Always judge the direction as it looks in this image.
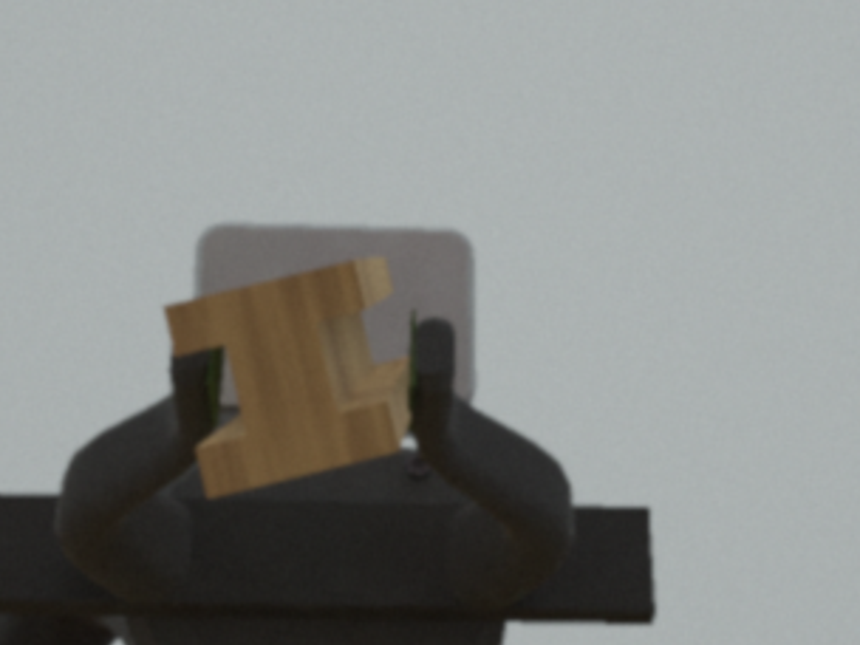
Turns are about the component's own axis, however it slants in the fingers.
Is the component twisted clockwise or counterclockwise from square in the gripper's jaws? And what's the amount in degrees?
Counterclockwise, 15°
